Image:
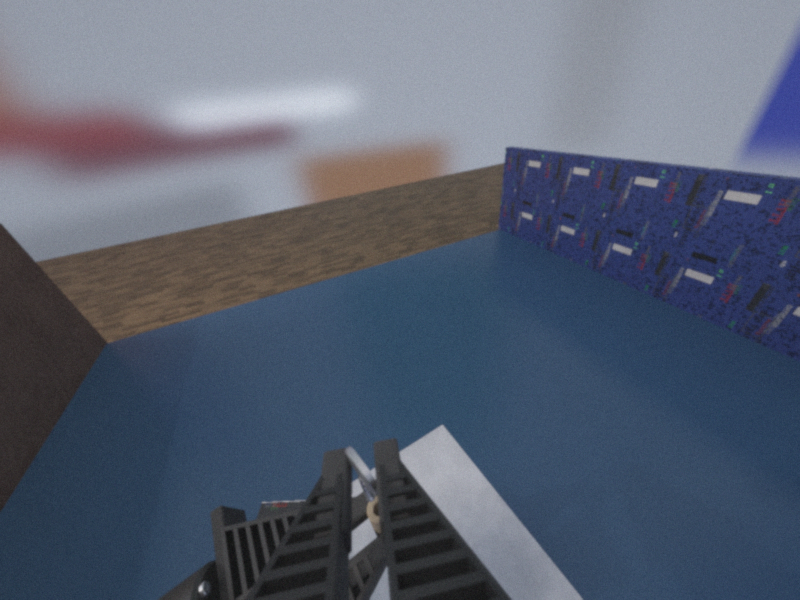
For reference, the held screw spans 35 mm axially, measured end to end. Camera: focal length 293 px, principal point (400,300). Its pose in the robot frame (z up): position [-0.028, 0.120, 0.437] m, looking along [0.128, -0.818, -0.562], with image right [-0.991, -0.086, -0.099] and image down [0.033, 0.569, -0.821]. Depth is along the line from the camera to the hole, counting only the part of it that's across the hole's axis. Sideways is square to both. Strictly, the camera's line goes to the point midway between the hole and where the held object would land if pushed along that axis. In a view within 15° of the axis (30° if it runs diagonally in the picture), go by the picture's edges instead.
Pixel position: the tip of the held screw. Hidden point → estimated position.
(370,496)
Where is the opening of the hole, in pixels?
(378,509)
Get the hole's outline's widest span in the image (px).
14 px
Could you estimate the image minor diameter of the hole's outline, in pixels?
11 px
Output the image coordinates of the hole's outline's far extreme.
(376,503)
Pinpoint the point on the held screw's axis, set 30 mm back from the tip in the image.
(360,468)
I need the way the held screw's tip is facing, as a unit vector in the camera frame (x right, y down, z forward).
[0.05, 0.75, 0.66]
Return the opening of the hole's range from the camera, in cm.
15.5 cm
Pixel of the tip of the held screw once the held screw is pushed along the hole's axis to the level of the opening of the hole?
(373,505)
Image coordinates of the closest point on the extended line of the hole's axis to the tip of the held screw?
(375,500)
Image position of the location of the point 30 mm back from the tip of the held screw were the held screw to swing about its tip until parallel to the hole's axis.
(360,468)
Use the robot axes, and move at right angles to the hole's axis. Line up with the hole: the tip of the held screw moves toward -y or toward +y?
+y
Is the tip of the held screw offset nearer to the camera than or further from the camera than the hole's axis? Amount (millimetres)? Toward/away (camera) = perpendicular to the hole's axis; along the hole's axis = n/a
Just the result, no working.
Further, 2 mm
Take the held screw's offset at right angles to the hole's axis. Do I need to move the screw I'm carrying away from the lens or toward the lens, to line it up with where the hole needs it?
I need to move it toward the lens.
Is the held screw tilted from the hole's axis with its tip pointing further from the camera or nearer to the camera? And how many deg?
0.0°
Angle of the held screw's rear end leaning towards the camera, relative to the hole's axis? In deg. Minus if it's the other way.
0.0
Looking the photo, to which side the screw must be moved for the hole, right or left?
Right
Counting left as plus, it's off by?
1 mm
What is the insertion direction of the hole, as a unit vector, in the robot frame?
[0.06, -0.11, -0.99]
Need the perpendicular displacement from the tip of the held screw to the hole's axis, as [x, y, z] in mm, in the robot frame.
[-2.2, 1.2, -0.3]
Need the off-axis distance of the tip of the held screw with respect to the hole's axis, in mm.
3 mm
